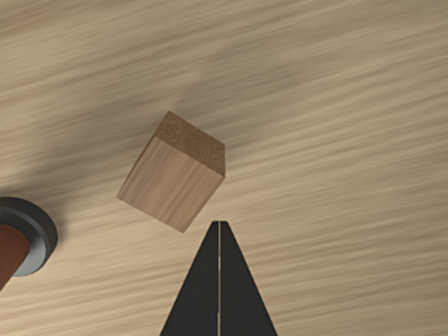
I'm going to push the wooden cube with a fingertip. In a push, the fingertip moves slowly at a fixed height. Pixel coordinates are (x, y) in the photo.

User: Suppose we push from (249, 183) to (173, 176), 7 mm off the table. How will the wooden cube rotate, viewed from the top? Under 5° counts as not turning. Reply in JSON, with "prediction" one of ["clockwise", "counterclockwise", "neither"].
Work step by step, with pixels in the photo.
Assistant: In the photo, it goes mostly left.
The center of mass is at (175, 168). Projected to the push's height, it's at (179, 155).
The push's line passes below the center of mass.
Pushing left, below the center of mass, turns it clockwise.
Answer: {"prediction": "clockwise"}
